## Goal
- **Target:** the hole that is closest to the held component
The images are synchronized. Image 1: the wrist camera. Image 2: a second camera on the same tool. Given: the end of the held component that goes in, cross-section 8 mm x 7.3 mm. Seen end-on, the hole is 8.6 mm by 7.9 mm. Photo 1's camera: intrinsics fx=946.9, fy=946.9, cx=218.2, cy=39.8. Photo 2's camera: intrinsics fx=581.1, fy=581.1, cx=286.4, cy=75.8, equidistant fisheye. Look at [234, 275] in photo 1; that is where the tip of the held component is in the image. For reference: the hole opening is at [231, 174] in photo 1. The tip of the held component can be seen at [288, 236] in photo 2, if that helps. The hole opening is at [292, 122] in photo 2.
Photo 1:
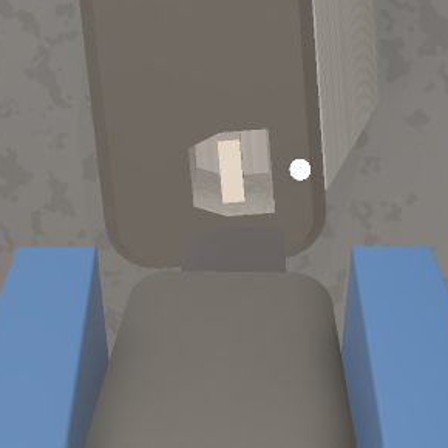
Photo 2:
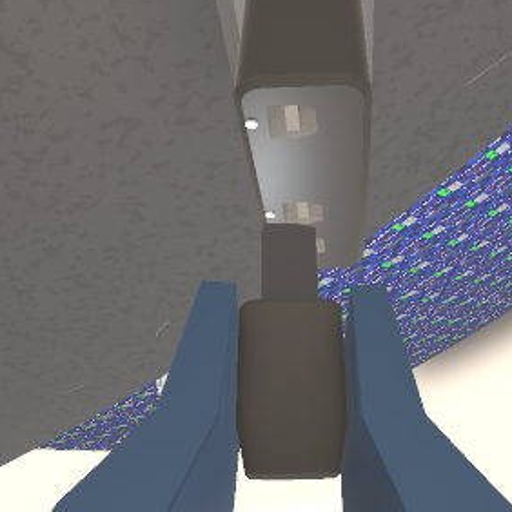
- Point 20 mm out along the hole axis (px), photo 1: [233, 259]
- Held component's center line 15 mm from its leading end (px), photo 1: [228, 384]
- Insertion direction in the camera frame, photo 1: [0.00, -0.19, 0.98]
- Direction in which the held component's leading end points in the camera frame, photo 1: [0.04, -0.19, 0.98]
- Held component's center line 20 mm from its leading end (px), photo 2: [291, 372]
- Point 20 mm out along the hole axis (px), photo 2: [289, 229]
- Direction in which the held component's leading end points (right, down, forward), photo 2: [-0.01, -0.72, 0.69]
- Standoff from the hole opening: 0.0215 m
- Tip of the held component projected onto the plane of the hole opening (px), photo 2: [291, 119]
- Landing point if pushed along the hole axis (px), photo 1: [231, 180]
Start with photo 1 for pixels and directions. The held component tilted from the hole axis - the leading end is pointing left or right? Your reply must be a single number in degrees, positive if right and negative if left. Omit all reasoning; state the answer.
+2
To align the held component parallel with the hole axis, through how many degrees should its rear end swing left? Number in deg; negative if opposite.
-2
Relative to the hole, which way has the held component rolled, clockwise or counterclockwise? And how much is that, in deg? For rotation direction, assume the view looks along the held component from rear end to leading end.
Clockwise, 5°
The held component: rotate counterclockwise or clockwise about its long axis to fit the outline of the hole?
Counterclockwise
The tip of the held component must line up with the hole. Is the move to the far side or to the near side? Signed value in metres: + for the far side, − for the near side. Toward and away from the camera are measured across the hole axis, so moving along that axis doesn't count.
-0.0007
